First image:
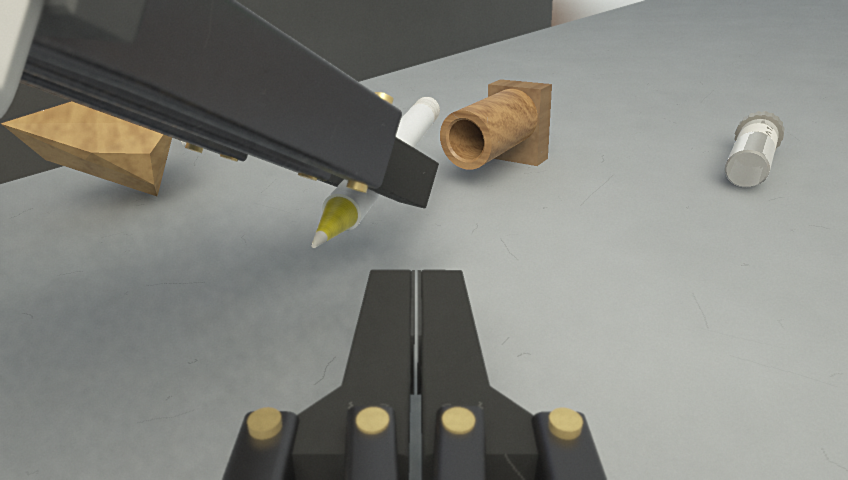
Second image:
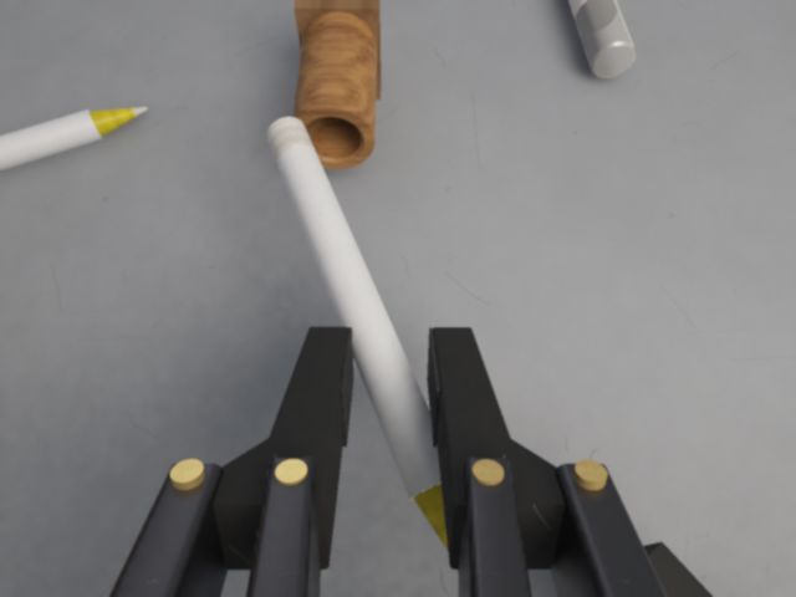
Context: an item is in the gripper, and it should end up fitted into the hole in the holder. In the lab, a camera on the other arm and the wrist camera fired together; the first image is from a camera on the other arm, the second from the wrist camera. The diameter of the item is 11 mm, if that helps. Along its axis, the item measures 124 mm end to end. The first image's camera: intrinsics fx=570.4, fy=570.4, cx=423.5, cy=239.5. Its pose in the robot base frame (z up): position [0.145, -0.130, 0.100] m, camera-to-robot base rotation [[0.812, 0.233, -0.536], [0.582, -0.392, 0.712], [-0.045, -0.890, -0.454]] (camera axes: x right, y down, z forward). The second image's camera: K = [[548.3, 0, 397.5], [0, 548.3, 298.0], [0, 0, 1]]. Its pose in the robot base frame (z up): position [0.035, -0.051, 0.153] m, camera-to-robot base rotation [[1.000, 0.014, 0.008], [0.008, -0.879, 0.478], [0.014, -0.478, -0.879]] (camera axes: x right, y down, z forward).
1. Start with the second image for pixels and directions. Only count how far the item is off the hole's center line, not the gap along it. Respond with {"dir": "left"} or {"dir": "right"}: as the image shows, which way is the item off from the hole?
{"dir": "left"}
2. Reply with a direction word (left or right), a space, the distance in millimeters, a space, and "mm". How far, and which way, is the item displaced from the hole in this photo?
left 14.3 mm
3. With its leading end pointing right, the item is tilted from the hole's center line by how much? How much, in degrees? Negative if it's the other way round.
-22
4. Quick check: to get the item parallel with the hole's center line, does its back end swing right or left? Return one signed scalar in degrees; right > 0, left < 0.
-22
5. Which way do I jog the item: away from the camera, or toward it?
away
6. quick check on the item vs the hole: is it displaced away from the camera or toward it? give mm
toward the camera, 12.7 mm
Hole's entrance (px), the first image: (465, 140)
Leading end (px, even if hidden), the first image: (427, 109)
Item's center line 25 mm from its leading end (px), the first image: (413, 126)
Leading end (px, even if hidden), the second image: (285, 130)
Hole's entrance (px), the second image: (332, 140)
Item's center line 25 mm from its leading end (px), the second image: (312, 195)
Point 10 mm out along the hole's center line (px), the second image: (331, 164)
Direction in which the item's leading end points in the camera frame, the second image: [-0.38, -0.82, 0.43]
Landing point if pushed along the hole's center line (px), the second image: (288, 102)
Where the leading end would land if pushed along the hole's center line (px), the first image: (442, 103)
